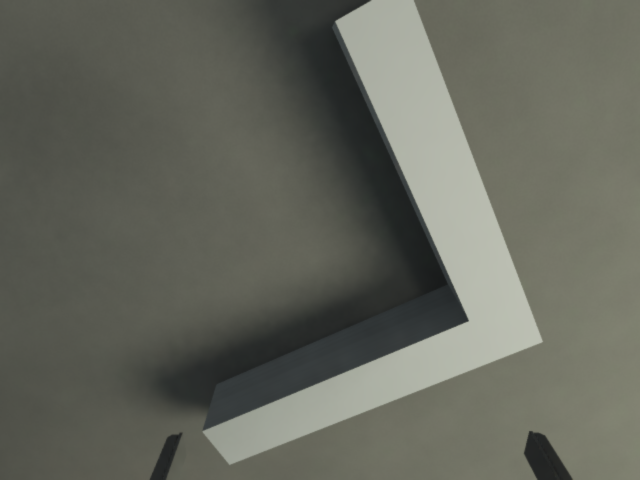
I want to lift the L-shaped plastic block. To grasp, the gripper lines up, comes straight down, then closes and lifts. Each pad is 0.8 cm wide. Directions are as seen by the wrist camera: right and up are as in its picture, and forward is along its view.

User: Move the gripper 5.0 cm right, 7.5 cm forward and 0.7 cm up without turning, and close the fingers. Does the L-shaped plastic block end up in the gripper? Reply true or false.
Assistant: false

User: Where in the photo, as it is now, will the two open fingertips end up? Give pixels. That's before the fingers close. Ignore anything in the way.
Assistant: [354, 346] and [558, 346]

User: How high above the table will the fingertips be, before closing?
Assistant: 1.8 cm
